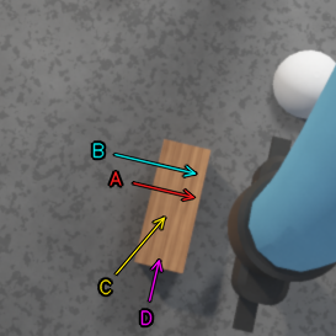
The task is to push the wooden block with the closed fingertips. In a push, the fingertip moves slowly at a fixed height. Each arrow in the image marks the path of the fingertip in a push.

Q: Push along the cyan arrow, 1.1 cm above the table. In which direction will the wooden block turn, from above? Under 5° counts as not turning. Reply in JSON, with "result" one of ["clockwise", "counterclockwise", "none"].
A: {"result": "clockwise"}

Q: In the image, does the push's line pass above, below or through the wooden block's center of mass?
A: Above it

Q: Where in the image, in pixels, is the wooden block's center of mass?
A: (172, 207)

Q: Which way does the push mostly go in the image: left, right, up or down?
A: right

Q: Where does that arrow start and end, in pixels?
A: From (114, 154) to (194, 173)
